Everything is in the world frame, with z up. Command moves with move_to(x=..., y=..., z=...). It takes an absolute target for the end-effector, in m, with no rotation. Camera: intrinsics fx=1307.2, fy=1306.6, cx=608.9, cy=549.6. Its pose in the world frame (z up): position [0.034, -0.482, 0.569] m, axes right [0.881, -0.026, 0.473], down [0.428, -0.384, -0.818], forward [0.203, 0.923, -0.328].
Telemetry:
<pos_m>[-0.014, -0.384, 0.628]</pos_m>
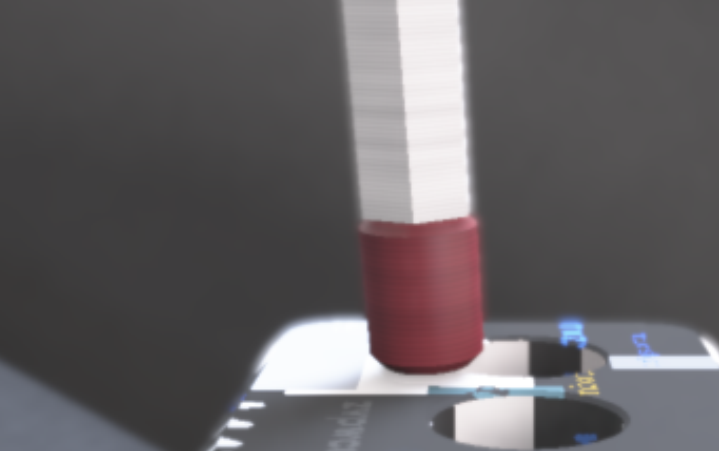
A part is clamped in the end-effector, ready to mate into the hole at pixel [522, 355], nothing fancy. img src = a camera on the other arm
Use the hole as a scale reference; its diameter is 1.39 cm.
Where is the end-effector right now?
[-0.014, -0.384, 0.628]

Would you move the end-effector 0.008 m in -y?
move_to(x=-0.014, y=-0.392, z=0.628)

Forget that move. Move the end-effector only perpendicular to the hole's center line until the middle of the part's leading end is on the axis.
move_to(x=-0.007, y=-0.378, z=0.631)
